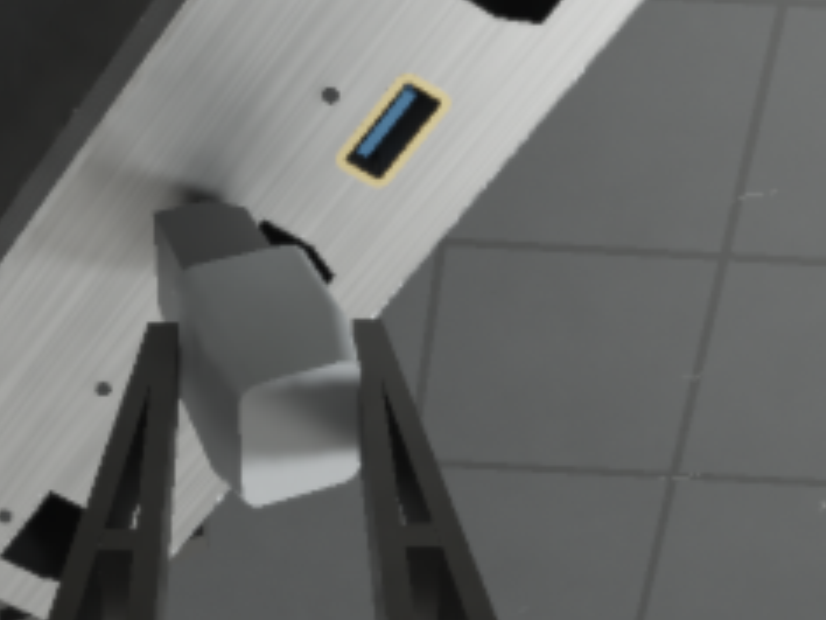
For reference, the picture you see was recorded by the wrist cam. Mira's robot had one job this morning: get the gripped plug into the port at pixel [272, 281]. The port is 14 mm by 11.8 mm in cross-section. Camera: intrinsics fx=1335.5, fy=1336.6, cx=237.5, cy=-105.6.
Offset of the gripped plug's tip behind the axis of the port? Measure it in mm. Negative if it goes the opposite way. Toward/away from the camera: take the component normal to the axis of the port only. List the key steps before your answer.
Tip at (201, 250), port at (272, 281)
Gap along the axis ≈ 3.3 mm
Pushed straight in, it lands at (202, 233)
Its miss has a component of 47.5 px toward the viewer
Scale that way ≈ 6.95 px/mm
Offset = 47.5 / 6.95 = 6.8 mm
So: -6.8

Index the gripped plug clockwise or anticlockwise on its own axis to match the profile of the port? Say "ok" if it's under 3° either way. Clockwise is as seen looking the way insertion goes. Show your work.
Across its tip, its midline runs from (155, 260) to (246, 240)
Matched to the port, that would run from (162, 235) to (239, 265)
So it's rolled about 34° anticlockwise
So: clockwise

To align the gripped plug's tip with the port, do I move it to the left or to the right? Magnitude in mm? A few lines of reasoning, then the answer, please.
Tip at (201, 250), port at (272, 281)
Gap along the axis ≈ 3.3 mm
Pushed straight in, it lands at (202, 233)
Its miss has a component of 70.5 px to the left
Scale that way ≈ 8.35 px/mm
Offset = 70.5 / 8.35 = 8.4 mm
So: right, 8.4 mm

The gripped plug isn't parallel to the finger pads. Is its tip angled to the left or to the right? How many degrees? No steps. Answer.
left, 19°

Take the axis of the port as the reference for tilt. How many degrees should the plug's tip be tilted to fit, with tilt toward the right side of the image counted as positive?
19°

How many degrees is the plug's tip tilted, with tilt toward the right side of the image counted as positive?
-19°

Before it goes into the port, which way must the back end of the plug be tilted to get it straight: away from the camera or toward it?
The back end must be tilted 2° away from the camera.

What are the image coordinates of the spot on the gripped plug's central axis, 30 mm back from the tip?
(294, 421)

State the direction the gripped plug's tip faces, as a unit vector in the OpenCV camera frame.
[-0.33, -0.31, 0.89]
